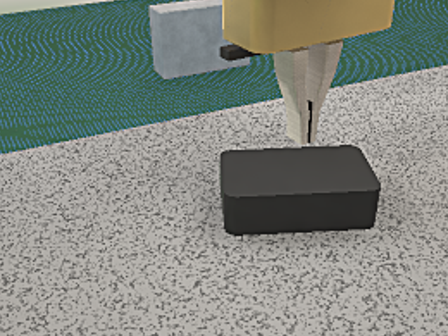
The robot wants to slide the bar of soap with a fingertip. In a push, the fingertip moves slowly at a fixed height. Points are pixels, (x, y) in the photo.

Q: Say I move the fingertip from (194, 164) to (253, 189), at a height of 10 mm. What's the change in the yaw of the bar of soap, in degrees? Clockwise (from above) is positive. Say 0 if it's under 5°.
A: -10
